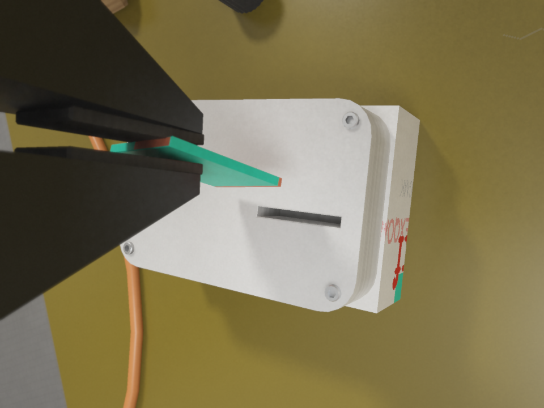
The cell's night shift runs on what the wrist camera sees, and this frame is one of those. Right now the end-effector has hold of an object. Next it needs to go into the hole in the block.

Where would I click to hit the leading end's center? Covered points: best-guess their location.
(247, 183)
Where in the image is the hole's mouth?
(296, 216)
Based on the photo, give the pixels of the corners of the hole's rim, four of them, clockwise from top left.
(257, 206), (341, 216), (340, 228), (256, 216)
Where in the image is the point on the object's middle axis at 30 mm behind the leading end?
(146, 148)
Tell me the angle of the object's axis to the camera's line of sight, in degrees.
49 degrees
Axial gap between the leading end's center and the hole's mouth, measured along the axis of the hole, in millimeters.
8.8 mm
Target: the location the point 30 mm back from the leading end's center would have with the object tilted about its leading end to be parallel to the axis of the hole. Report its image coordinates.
(164, 175)
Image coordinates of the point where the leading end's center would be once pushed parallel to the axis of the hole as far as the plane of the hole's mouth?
(265, 184)
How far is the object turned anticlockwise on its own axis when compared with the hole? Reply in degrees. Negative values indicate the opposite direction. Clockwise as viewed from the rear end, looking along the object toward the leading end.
+3
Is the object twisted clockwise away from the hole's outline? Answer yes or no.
No
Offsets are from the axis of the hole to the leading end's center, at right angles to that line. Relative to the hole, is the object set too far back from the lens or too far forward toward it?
Too far back from the lens, 9.9 mm.
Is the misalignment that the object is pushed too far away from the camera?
Yes
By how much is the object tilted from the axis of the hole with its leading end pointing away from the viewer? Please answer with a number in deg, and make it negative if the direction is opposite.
-13
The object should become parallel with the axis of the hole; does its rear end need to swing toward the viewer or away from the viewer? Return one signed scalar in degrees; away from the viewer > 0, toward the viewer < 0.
-13
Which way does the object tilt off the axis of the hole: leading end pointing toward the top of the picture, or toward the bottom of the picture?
down
